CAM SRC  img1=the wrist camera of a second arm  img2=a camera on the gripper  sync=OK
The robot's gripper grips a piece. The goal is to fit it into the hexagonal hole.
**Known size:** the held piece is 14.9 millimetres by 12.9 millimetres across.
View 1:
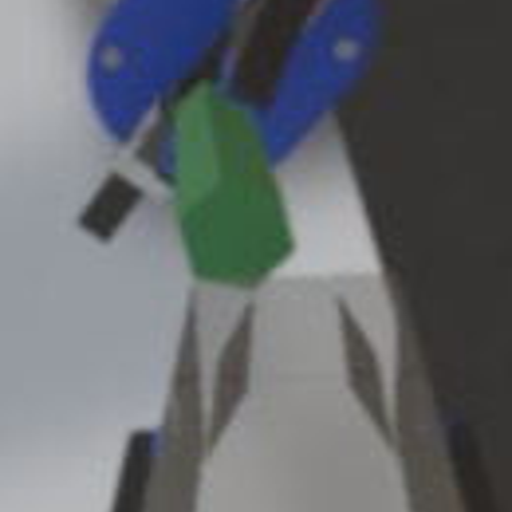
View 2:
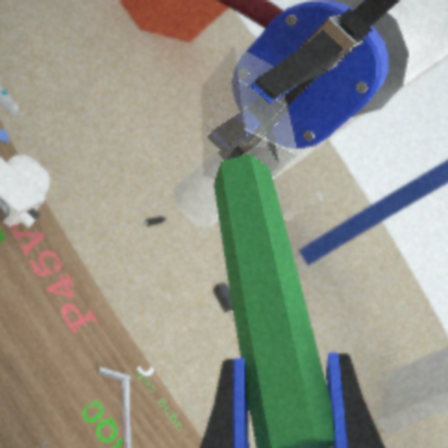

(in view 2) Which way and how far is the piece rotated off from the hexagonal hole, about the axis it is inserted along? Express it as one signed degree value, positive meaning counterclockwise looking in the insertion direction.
+18°

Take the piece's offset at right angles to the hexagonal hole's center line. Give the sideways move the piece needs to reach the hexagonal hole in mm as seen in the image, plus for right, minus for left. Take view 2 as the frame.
+2.7 mm

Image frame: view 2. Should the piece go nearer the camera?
No

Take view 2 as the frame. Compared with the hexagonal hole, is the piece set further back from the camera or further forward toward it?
Further forward

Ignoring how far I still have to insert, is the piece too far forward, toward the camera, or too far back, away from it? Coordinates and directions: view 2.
It's too far forward.

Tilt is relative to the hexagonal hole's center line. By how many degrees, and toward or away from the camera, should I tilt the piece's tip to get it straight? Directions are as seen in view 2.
5 degrees, toward the camera.

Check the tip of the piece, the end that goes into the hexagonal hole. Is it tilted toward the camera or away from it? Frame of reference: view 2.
Away from it

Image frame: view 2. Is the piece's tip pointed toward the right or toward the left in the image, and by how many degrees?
Toward the left, 4°

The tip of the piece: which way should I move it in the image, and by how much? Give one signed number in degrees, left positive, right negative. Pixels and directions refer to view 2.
-4°

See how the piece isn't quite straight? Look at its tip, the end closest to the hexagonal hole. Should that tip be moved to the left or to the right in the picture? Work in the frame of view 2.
Right
